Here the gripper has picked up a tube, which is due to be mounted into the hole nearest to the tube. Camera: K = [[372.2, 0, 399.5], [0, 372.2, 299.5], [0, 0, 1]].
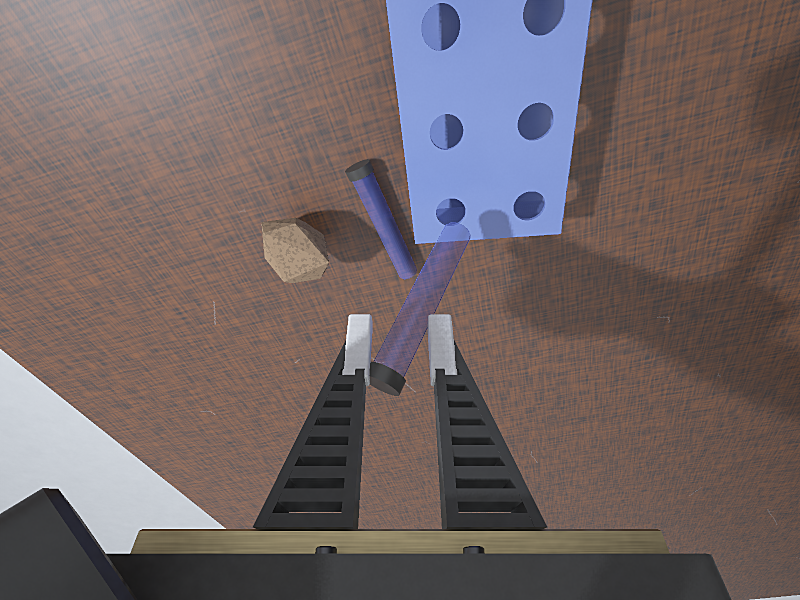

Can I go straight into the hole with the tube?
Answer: No. Tilt the tube's tail end 22° right and 22° towards the camera, pivoting on its tip. Move the tube 3.0 mm left and 3.0 mm away from the camera. Then guide it straight in.
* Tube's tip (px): (457, 231)
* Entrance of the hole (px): (450, 212)
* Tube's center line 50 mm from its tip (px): (410, 326)
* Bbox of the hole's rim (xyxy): [436, 198, 465, 226]
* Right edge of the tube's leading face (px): (469, 234)
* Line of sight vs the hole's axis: 23°
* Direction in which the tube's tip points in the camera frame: [0.43, -0.80, 0.42]
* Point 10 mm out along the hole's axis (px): (450, 221)
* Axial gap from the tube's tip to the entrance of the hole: 27.9 mm
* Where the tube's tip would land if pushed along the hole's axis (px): (456, 206)
